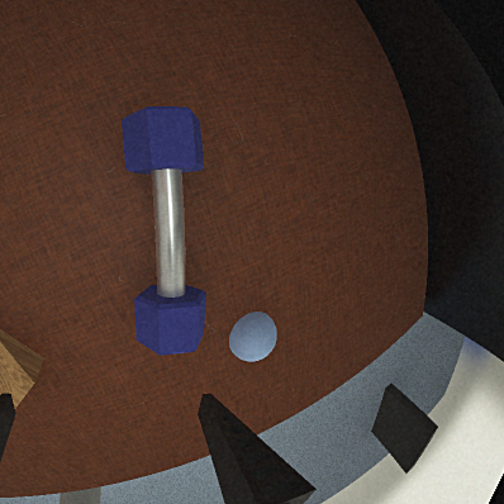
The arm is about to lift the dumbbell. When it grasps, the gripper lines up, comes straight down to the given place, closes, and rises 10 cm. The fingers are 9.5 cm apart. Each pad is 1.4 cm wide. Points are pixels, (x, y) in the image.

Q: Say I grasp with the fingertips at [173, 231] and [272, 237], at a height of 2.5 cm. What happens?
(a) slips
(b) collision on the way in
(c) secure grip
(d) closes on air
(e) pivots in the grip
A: b
